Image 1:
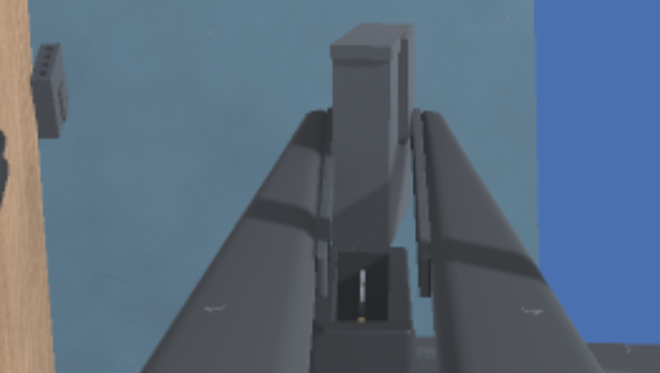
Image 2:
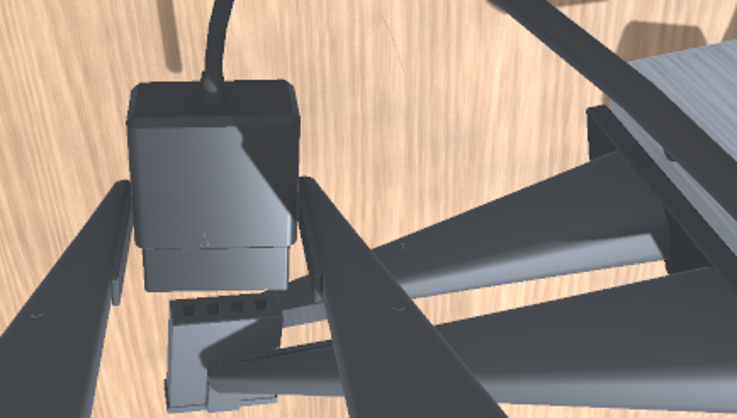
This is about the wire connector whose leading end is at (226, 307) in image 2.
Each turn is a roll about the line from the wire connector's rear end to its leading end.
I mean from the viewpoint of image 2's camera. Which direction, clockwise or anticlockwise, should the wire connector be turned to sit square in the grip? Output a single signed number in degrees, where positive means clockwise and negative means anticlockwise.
+8

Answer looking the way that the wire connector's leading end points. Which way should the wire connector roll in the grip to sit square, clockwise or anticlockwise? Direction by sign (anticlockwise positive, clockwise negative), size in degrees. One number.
+8
